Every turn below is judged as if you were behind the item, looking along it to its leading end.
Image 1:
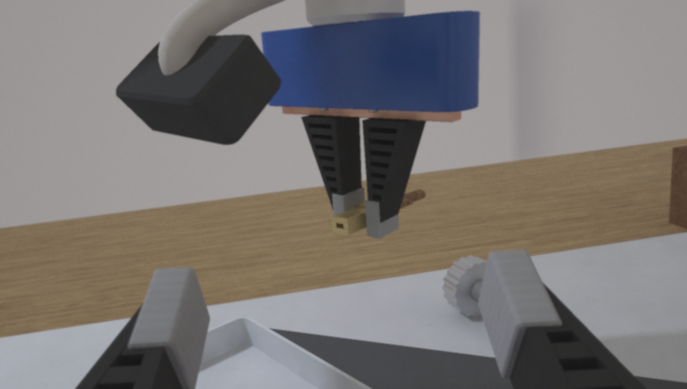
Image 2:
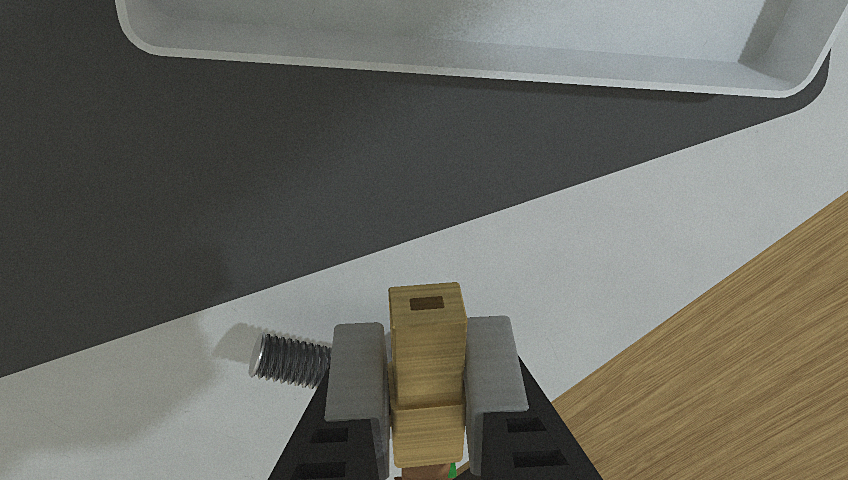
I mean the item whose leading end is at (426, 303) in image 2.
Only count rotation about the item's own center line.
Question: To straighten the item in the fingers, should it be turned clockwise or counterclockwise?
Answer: Counterclockwise
